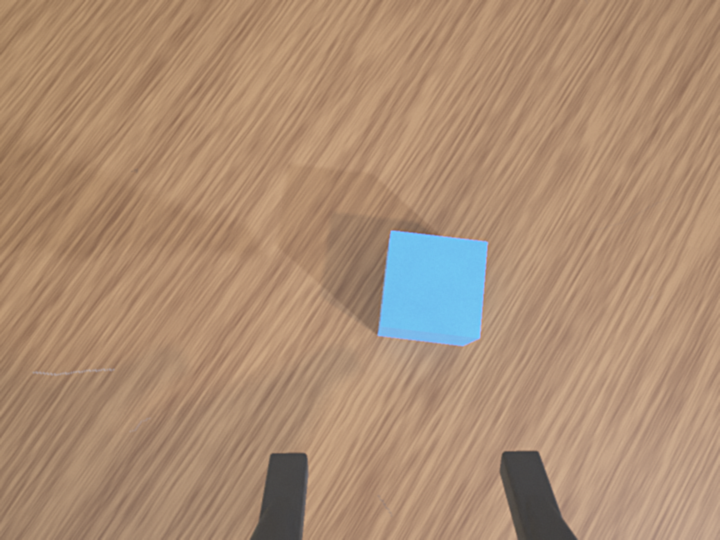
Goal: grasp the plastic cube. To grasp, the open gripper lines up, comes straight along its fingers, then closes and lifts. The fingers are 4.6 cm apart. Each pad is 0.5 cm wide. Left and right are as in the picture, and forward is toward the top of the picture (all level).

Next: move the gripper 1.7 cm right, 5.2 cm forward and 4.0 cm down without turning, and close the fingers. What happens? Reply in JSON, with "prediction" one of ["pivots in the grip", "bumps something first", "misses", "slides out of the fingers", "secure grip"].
{"prediction": "secure grip"}
